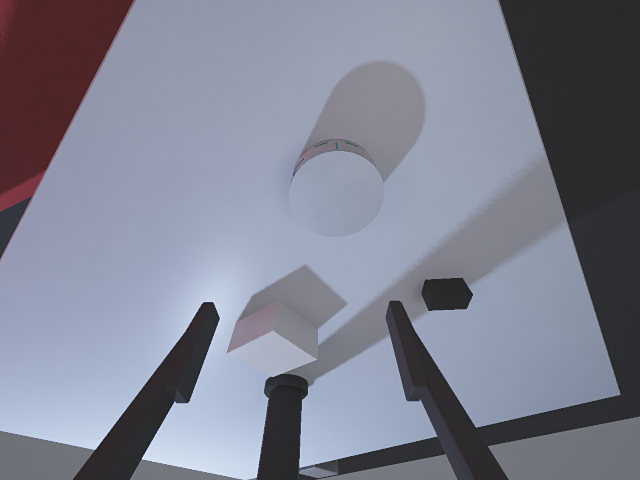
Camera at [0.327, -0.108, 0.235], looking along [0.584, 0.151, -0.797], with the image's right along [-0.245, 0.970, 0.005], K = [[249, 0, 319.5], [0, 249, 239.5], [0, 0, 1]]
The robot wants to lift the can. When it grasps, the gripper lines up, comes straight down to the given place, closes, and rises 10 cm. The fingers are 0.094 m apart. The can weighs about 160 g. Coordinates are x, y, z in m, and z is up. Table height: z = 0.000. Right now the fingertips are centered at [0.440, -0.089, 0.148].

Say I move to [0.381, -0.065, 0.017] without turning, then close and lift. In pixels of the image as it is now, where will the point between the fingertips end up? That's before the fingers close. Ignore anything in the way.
[352, 145]

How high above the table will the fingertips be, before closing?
0.017 m

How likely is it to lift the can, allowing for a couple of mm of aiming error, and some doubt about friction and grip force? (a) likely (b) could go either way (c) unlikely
c

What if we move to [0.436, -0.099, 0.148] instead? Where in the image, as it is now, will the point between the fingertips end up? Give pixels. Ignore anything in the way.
[286, 303]

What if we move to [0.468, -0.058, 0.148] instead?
[340, 344]

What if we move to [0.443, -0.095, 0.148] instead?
[291, 311]

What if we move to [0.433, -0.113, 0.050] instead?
[282, 204]

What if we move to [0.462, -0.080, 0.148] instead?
[309, 333]

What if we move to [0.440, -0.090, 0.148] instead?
[301, 309]

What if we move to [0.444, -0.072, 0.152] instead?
[330, 324]

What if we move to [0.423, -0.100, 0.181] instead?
[280, 347]
